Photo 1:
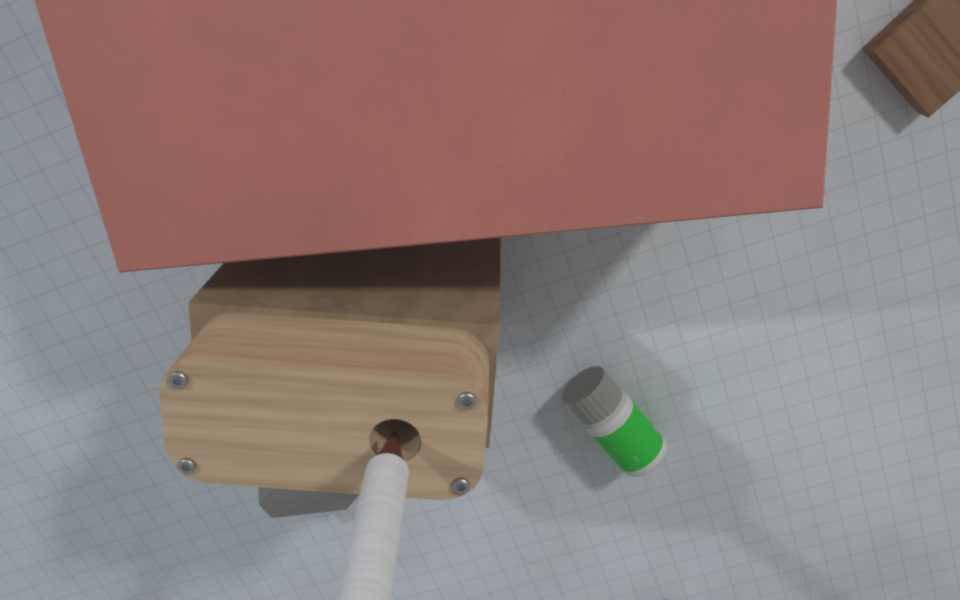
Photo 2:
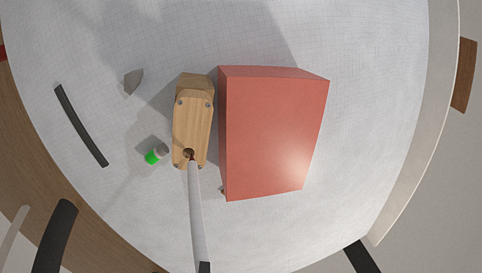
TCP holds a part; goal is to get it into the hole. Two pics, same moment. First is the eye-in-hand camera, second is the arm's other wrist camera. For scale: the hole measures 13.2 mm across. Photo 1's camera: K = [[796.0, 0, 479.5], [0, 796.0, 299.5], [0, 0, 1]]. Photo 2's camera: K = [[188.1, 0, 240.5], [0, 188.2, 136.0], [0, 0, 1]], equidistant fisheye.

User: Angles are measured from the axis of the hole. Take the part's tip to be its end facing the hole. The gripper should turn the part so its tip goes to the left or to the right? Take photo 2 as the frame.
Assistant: So the tip goes to the right.
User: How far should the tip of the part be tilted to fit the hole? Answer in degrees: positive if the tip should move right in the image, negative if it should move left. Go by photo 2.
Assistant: +2°
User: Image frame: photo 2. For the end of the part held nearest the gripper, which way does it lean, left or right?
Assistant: right
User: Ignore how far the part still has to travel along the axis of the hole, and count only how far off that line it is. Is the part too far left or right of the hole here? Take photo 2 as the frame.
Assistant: right
